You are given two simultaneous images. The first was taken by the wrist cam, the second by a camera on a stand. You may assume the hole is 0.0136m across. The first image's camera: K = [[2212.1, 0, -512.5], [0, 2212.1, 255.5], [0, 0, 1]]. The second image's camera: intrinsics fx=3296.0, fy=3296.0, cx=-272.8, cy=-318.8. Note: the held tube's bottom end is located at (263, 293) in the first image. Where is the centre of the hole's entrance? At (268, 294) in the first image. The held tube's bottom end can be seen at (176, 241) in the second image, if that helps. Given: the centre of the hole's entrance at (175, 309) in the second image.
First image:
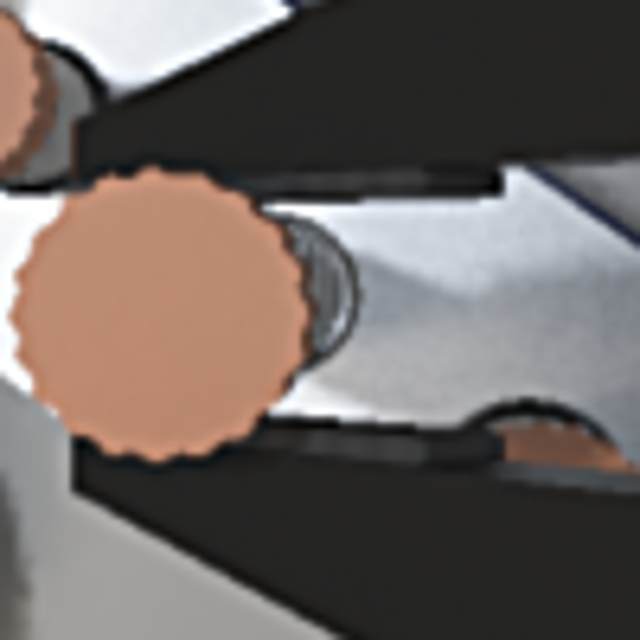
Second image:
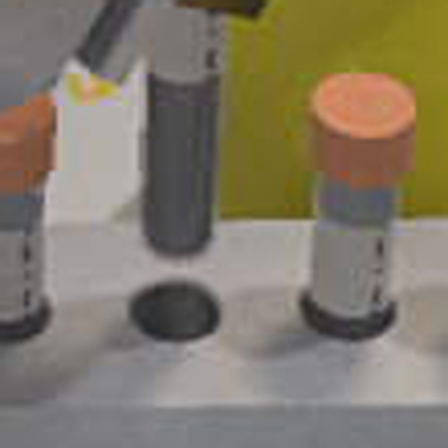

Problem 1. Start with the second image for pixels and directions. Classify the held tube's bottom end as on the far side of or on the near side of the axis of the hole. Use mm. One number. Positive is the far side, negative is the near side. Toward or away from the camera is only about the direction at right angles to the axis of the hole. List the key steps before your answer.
Tip at (176, 241), hole at (175, 309)
Gap along the axis ≈ 14.4 mm
Pushed straight in, it lands at (173, 312)
Its miss has a component of 3.1 px to the near side
Scale that way ≈ 4.45 px/mm
Offset = 3.1 / 4.45 = 0.7 mm
So: -0.7

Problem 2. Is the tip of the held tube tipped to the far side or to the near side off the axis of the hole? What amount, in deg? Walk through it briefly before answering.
Tip at (176, 241)
30 mm back along its center line: (182, 87)
If it were straight, that would be at (182, 87)
The difference has a component of 0.0 px to the far side
At about 4.29 px/mm, that's 0.0 / 4.29 = 0.0 mm
Its tail end leans asin(0.0 / 30) = 0° that way
So: 0°
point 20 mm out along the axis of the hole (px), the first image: (249, 298)
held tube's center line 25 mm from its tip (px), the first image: (236, 299)
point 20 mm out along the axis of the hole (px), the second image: (179, 210)
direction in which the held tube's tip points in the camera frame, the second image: [0.04, 0.85, 0.53]
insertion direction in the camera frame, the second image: [0.04, 0.85, 0.53]
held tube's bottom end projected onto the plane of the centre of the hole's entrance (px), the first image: (277, 291)

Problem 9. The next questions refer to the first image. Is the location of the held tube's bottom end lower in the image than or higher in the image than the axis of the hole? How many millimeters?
0.3 mm higher
